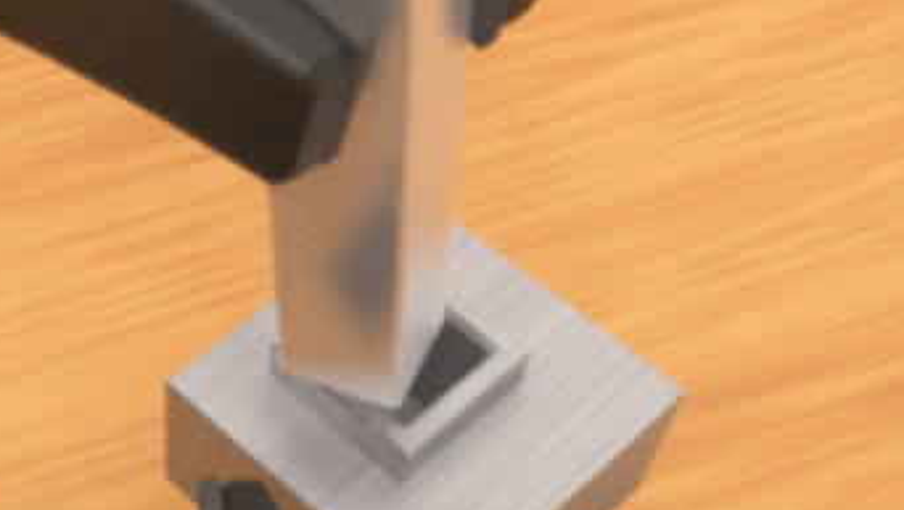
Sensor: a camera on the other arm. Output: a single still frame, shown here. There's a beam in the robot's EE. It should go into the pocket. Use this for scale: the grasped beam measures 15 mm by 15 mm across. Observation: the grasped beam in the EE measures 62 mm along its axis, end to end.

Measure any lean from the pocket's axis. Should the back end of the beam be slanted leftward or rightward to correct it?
It should be slanted rightward.
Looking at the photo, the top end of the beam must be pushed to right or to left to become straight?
right
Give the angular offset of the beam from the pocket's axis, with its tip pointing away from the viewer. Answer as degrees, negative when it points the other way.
2
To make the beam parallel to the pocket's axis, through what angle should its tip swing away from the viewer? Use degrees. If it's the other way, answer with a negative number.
-2
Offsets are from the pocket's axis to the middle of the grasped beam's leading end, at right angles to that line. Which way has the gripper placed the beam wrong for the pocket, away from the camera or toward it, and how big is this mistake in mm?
Toward the camera, 4.1 mm.
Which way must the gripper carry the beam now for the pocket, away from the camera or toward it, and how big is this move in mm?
Away from the camera, 4.1 mm.
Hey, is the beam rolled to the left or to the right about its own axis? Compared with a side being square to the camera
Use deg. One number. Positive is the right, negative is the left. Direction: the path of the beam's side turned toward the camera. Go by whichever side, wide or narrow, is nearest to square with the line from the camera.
-23
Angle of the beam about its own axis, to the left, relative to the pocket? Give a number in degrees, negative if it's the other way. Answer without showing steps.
-20
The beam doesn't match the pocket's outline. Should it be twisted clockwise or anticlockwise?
clockwise
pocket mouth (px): (401, 346)
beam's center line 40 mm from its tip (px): (364, 90)
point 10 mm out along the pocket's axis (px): (412, 294)
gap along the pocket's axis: 5.3 mm
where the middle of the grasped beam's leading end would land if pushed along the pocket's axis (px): (357, 367)
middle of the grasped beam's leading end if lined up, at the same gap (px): (407, 319)
